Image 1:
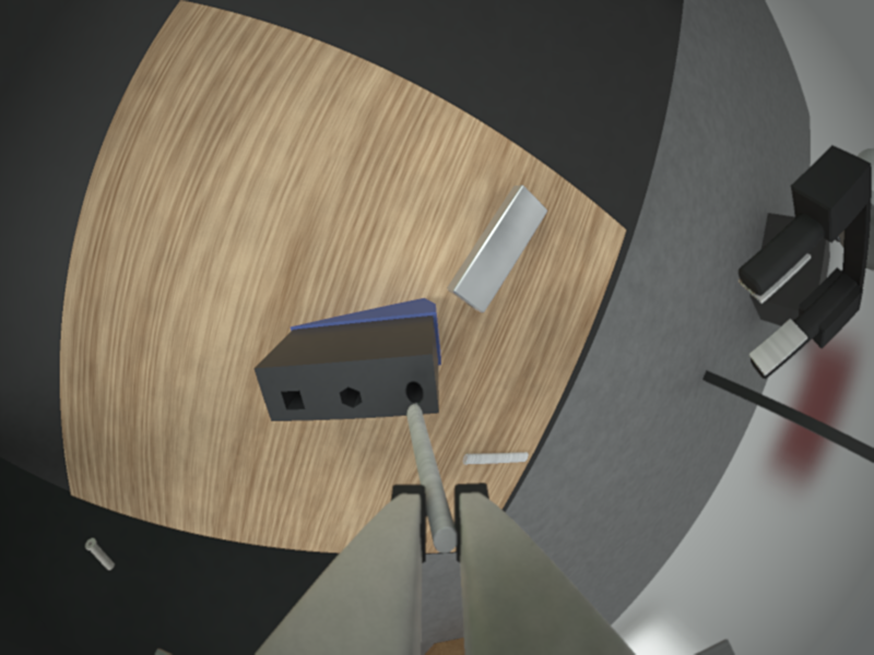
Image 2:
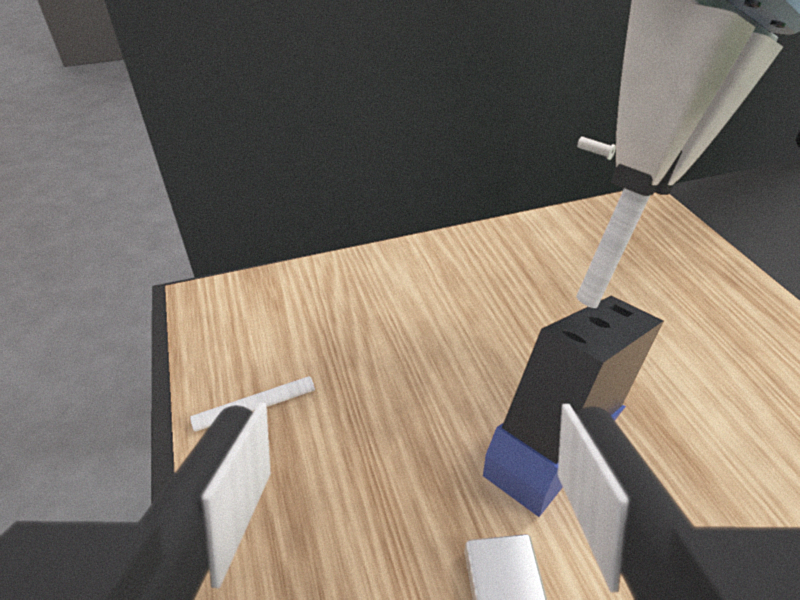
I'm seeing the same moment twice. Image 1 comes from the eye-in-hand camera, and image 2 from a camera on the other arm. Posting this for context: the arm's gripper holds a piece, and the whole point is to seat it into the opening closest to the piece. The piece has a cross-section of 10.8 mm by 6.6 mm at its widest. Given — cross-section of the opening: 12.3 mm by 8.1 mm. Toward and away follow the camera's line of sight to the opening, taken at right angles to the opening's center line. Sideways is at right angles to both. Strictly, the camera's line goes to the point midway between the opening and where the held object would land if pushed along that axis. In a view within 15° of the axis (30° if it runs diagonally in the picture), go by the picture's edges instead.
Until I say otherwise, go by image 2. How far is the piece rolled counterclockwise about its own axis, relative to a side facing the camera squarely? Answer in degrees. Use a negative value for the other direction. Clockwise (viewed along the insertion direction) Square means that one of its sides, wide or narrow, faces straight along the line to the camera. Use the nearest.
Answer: -20

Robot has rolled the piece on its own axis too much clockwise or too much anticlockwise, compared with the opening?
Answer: clockwise

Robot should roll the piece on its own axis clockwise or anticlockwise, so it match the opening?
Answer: anticlockwise

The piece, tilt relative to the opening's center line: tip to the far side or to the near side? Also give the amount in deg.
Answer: far side, 10 degrees

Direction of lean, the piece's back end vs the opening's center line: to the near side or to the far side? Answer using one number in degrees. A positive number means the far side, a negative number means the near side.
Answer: -10
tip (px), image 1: (414, 415)
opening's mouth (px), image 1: (414, 393)
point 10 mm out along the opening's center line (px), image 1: (413, 404)
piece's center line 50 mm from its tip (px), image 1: (432, 488)
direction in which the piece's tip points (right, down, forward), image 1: [-0.16, -0.24, 0.96]
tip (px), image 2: (586, 301)
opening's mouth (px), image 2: (574, 336)
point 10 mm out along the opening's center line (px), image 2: (582, 317)
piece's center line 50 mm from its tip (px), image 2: (631, 203)
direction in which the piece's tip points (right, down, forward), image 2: [-0.19, 0.80, 0.57]
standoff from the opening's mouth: 18 mm
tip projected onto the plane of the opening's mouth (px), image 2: (571, 335)
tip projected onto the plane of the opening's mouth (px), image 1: (416, 394)

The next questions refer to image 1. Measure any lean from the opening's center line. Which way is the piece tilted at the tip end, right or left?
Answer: Left

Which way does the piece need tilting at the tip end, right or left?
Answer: Right
